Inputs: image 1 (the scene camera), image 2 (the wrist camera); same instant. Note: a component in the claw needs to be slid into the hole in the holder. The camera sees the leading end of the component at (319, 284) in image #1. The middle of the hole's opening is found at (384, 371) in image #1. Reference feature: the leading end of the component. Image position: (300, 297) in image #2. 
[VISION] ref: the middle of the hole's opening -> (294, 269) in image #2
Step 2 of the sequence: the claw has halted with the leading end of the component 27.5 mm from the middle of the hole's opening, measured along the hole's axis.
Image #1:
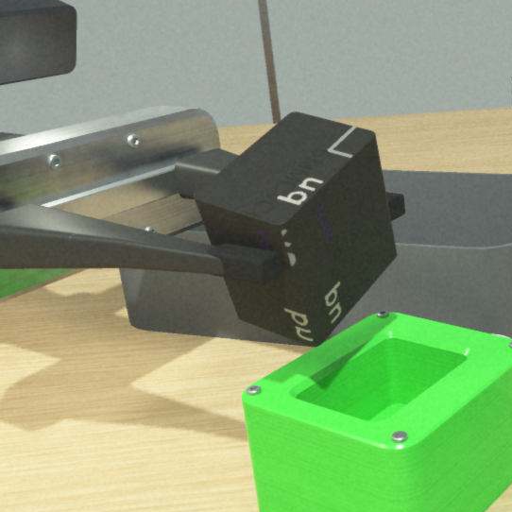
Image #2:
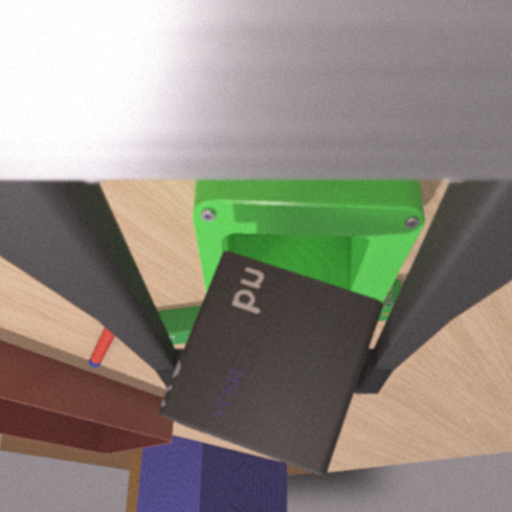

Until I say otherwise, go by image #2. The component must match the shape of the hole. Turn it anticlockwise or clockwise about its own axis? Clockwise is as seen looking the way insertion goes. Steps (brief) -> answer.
Across its leading end, its midline runs from (229, 274) to (374, 321)
Matched to the hole, that would run from (228, 272) to (373, 323)
So it's rolled about 3° anticlockwise
So: clockwise
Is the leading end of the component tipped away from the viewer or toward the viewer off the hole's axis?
toward
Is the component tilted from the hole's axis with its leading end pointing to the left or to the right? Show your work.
Leading end at (300, 297)
50 mm back along its center line: (246, 444)
If it were straight, that would be at (303, 450)
The difference has a component of 58.7 px to the left
At about 3.37 px/mm, that's 58.7 / 3.37 = 17.4 mm
Its tail end leans asin(17.4 / 50) = 20° that way, so its leading end points to the right
So: right
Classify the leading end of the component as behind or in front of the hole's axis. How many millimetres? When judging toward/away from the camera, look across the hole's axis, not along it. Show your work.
Image #2: leading end at (300, 297), hole at (294, 269)
Image #1: leading end at (319, 284), hole at (384, 371)
Let g be the gap along the axis, d the offset away from image #2's camera, and s the offset to the right in image #2
s ≈ 1.8 mm
In image #2 it looks 8.7 mm out along the axis: 0.82 g + 0.57 d = 8.7
In image #1 it looks 31.3 mm out along the axis: 0.89 g - 0.26 d + 0.38 s = 31.3
Solving: g = 27.4 mm, d = -24.1 mm
So: in front, 24.1 mm
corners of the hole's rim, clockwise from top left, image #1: (290, 392), (389, 331), (471, 351), (378, 420)
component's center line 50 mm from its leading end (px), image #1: (288, 165)
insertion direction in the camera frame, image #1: [0.04, 0.94, 0.34]
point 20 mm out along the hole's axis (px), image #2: (295, 314)
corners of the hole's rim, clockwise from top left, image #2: (226, 236), (372, 241), (350, 296), (230, 293)
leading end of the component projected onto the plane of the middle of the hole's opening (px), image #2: (299, 227)
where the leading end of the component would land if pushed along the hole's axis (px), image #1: (328, 357)
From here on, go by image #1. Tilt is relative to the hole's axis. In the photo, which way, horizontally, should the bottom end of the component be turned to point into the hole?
Left
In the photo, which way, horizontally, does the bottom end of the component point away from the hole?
Right
